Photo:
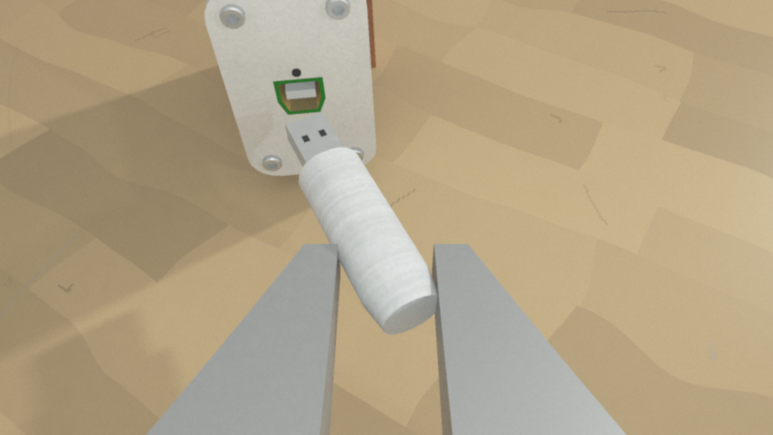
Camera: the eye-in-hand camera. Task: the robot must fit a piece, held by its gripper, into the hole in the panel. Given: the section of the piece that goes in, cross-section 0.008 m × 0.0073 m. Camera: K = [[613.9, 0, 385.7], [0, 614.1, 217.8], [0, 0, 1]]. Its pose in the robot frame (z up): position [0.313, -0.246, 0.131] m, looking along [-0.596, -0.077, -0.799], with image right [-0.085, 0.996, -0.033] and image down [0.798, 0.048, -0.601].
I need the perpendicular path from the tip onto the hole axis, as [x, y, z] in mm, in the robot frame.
[0.1, -0.8, -0.6]

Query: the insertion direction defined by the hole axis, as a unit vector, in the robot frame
[-0.98, -0.18, 0.00]

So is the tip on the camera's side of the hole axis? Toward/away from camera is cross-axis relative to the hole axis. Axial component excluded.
yes

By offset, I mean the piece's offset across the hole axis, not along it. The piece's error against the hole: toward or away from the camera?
Toward

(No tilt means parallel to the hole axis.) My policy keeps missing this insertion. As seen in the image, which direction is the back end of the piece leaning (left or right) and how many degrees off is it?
Right, 21 degrees

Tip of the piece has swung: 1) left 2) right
1

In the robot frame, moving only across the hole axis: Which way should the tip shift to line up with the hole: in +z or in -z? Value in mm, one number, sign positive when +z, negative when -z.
-0.6

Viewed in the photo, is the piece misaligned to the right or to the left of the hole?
Right

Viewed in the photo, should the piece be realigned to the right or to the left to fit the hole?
Left

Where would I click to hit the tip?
(305, 130)

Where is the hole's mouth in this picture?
(301, 96)

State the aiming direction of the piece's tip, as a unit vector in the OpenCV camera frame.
[-0.44, -0.72, 0.54]

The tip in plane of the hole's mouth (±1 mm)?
no

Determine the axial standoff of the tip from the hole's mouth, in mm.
11.1 mm

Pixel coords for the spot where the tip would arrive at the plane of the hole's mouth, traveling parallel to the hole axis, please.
(304, 94)
